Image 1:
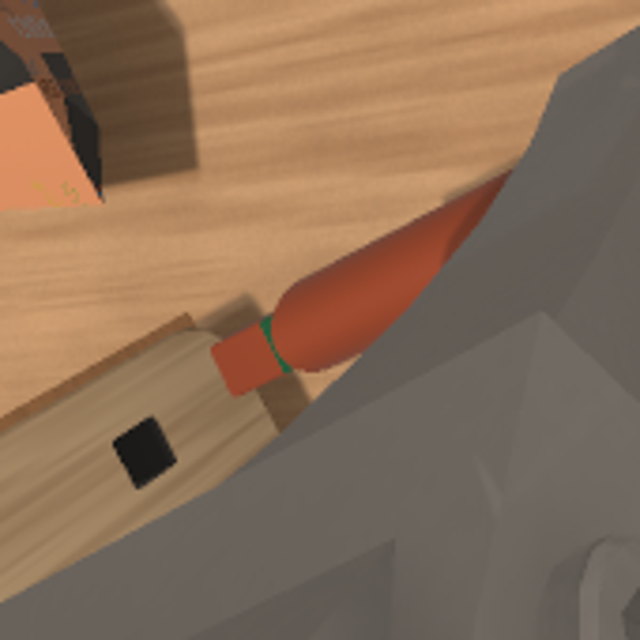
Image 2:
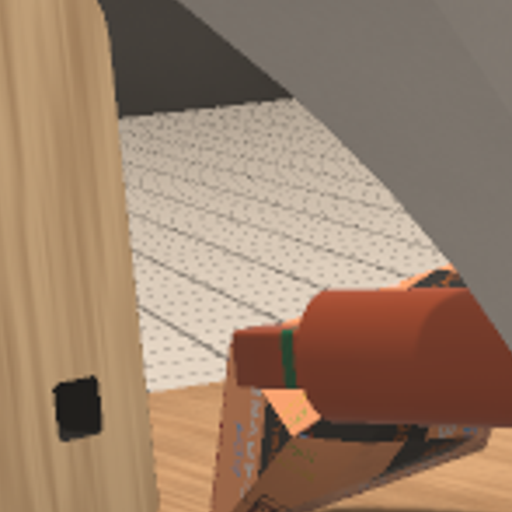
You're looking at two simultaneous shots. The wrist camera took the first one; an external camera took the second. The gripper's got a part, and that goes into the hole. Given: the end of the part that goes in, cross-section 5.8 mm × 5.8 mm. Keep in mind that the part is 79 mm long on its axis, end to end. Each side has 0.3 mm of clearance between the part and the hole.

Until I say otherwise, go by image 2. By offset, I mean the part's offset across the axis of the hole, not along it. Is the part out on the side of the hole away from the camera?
Yes
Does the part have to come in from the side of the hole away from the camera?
Yes
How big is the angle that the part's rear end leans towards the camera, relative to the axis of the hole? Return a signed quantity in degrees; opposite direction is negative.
2
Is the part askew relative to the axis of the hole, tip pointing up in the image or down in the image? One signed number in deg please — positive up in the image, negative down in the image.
-1
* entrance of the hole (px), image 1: (145,451)
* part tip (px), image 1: (239,361)
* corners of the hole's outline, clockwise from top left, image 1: (110,441), (153,413), (178,461), (137,492)
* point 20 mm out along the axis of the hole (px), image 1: (263,387)
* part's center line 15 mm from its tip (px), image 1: (341,310)
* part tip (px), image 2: (254,355)
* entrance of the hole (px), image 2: (78,409)
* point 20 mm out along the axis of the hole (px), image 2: (199,416)
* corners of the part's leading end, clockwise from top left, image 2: (229,331), (272,322), (278,379), (235,388)
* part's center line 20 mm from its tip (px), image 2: (387,356)
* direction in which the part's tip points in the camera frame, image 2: [-0.63, -0.12, 0.77]
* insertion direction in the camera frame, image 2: [-0.66, -0.13, 0.74]
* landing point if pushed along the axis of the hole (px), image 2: (101,349)
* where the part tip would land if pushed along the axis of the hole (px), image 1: (88,446)
